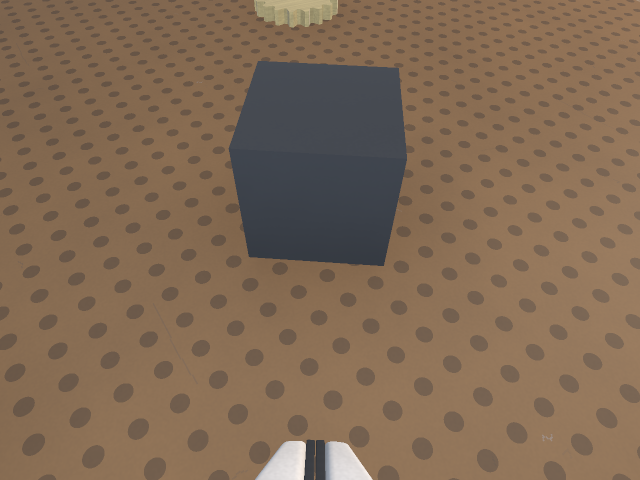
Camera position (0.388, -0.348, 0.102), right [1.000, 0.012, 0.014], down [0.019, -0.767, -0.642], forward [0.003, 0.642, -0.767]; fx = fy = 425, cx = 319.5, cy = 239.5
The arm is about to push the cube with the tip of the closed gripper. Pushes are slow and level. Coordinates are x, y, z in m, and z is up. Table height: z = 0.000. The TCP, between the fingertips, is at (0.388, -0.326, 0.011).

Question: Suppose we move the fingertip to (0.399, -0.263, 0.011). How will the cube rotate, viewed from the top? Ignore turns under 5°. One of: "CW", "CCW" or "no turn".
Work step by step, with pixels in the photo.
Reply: The push goes from (315, 450) to (357, 218).
In the photo, it goes mostly up.
The center of mass is at (321, 164). Projected to the push's height, it's at (321, 187).
The push's line passes right of the center of mass.
Pushing up, right of the center of mass, turns it counterclockwise.
Answer: CCW
